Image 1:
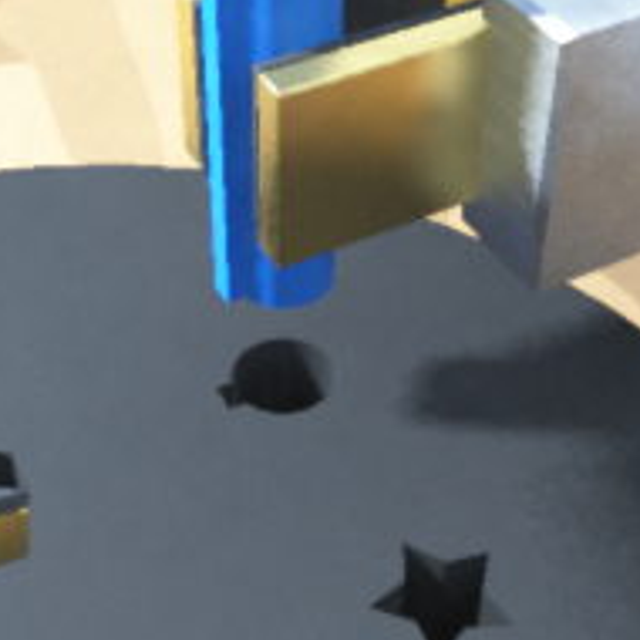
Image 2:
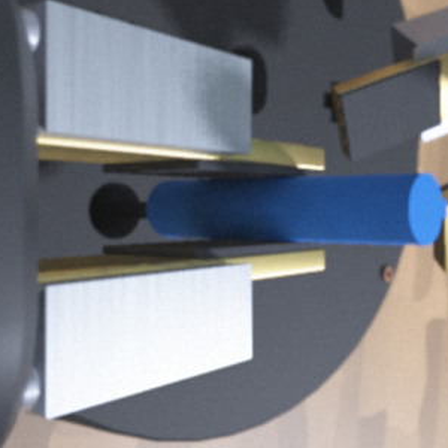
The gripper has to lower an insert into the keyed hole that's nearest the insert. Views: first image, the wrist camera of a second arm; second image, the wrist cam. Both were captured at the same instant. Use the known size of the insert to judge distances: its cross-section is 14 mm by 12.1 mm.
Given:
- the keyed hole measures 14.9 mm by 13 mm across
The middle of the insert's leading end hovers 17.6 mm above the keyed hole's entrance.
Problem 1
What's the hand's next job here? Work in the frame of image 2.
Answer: It's lined up and straight, so push it straight in.
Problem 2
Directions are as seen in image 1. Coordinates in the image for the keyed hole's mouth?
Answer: (283, 375)
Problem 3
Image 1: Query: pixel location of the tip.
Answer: (283, 272)
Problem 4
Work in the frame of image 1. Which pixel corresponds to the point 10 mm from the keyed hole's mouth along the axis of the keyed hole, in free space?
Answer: (282, 317)
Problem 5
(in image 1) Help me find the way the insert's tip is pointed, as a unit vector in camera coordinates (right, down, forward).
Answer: [0.01, 0.76, 0.65]
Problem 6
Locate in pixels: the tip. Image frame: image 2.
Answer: (171, 208)
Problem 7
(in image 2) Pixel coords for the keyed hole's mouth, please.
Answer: (115, 210)
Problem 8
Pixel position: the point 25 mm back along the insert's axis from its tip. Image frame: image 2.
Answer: (262, 209)
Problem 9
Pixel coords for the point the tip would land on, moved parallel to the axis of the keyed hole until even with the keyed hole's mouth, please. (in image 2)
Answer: (115, 208)
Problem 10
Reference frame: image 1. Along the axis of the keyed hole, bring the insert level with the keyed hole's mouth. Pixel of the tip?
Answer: (284, 377)
